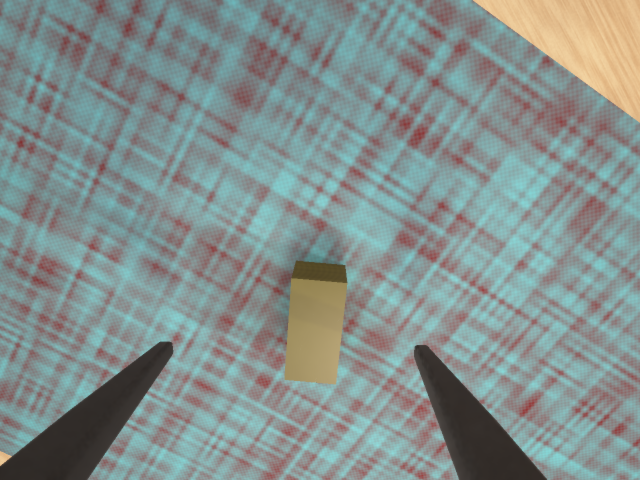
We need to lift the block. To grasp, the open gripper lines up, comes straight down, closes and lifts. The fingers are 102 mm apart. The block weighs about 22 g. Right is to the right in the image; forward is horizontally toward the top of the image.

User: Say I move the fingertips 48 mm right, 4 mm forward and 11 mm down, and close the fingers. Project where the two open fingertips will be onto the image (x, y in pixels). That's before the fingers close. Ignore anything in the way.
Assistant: (288, 327) and (518, 330)

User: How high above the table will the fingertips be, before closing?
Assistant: 14 mm

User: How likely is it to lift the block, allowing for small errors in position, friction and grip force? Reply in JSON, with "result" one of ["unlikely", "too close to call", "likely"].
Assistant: {"result": "too close to call"}
